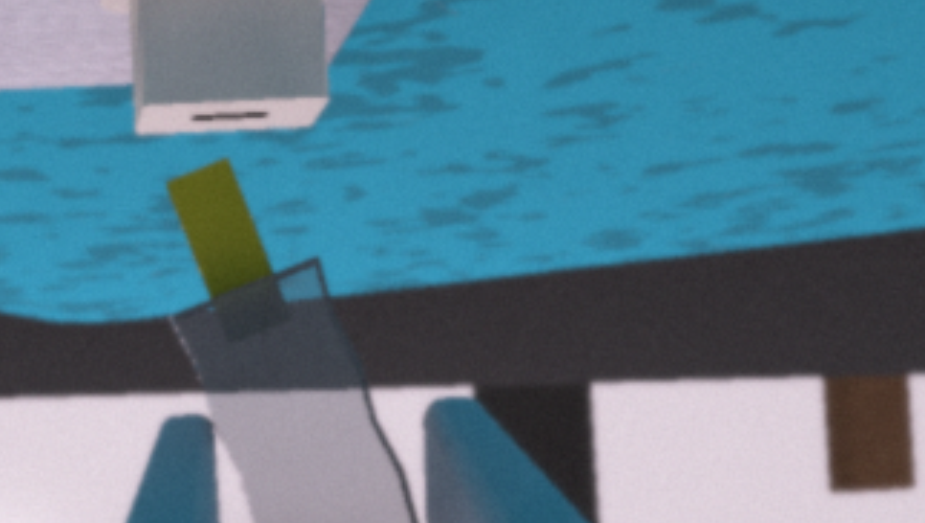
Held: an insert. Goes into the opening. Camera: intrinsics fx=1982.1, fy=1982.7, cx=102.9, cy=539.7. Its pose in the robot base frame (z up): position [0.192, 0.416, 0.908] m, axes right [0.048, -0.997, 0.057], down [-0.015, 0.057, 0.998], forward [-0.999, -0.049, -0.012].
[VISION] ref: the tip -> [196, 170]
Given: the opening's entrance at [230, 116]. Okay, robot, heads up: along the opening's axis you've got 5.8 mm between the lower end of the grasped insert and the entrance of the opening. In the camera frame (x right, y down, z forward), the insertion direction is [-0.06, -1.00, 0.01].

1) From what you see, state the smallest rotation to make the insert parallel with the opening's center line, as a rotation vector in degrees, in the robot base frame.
[-18, -1, 0]

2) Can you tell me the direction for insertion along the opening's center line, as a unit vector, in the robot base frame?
[0.00, 0.00, -1.00]

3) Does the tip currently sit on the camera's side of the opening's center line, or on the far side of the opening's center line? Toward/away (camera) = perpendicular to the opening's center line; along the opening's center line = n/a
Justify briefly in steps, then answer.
Tip at [196, 170], opening at [230, 116]
Gap along the axis ≈ 5.8 mm
Pushed straight in, it lands at [191, 82]
Its miss has a component of 36.2 px towards the camera
Scale that way ≈ 3.32 px/mm
Offset = 36.2 / 3.32 = 10.9 mm
=> camera's side

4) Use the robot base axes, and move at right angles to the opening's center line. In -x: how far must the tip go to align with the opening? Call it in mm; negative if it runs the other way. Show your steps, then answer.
Move right ≈ 2.5 mm, along [0.12, -0.99, 0.00]
Move away from the camera ≈ 10.9 mm, along [-0.99, -0.12, 0.00]
x: 2.5 × 0.12 + 10.9 × -0.99 = -10.5 mm
=> +10.5

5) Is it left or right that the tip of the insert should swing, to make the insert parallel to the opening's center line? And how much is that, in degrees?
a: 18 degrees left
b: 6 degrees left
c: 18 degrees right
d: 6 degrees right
c

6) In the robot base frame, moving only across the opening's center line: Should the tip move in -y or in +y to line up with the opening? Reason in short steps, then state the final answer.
Move right ≈ 2.5 mm, along [0.12, -0.99, 0.00]
Move away from the camera ≈ 10.9 mm, along [-0.99, -0.12, 0.00]
y: 2.5 × -0.99 + 10.9 × -0.12 = -3.8 mm
=> -y

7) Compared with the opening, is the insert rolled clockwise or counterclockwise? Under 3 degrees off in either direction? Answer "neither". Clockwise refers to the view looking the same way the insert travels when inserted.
counterclockwise
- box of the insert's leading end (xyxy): [164, 156, 227, 184]
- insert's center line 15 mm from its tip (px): [279, 380]
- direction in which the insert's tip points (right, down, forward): [-0.37, -0.93, 0.01]
